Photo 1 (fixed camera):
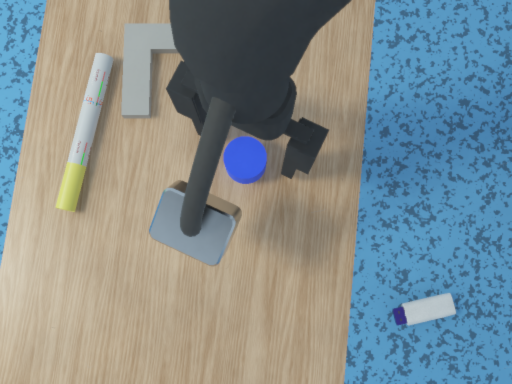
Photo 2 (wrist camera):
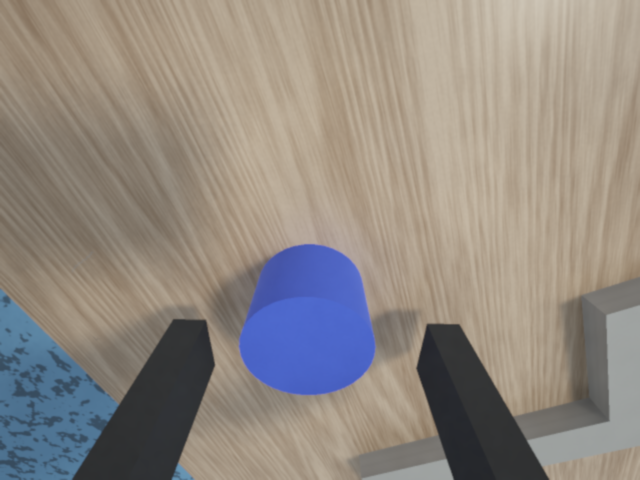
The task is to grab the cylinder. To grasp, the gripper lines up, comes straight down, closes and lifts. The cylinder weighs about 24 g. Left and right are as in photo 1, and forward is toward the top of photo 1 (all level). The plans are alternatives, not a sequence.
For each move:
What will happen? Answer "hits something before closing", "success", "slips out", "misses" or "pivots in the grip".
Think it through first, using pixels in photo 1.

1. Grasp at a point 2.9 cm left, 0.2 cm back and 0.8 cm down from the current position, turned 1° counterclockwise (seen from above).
Open fingertips: (181, 134) and (252, 167)
Their height above the table: 0.3 cm
Way in: a finger hits the cylinder at (249, 171).
Answer: hits something before closing

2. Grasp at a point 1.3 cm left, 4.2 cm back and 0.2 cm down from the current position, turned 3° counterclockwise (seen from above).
Open fingertips: (197, 179) and (271, 210)
Their height above the table: 0.9 cm
Way in: clear.
Between the pads: nothing. They close 0.2 cm to the side of it.
Answer: misses

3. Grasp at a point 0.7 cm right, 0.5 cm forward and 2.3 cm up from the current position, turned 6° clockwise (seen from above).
Open fingertips: (223, 113) and (293, 156)
Their height above the table: 3.4 cm
Way in: clear.
Between the pads: nothing. They close 0.7 cm short of it.
Answer: misses

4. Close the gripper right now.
Open fingertips: (213, 129) and (285, 164)
Their height above the table: 1.1 cm
Way in: clear.
The fingers overlap it by 1.6 cm from their tips.
Width at the pads: 3.5 cm
Once gripped, the pads press on it about 10° from head-on.
Weight: about 24 g
Center of mass: (245, 160), 1.1 cm horizontally from the middle of where it's gripped
The pads can hold that.
Answer: success

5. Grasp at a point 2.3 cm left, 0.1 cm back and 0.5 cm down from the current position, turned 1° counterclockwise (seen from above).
Open fingertips: (187, 132) and (258, 165)
Their height above the table: 0.6 cm
Way in: a finger hits the cylinder at (263, 167).
Answer: hits something before closing
